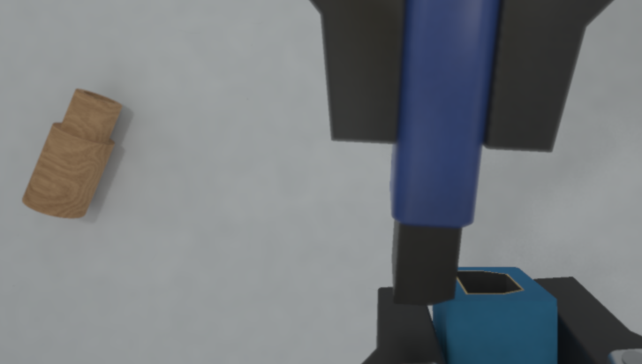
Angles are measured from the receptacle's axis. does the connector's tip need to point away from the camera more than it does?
no
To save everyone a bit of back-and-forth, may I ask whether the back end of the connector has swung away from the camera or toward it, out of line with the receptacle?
Toward
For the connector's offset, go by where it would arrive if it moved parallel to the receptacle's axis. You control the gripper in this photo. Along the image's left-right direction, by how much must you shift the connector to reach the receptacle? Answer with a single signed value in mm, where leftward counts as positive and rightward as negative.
-13 mm
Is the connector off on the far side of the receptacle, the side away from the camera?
No
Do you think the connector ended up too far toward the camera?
Yes
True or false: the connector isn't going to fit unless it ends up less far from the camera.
False
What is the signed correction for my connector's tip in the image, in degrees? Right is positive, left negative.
6°
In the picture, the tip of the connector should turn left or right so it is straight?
right
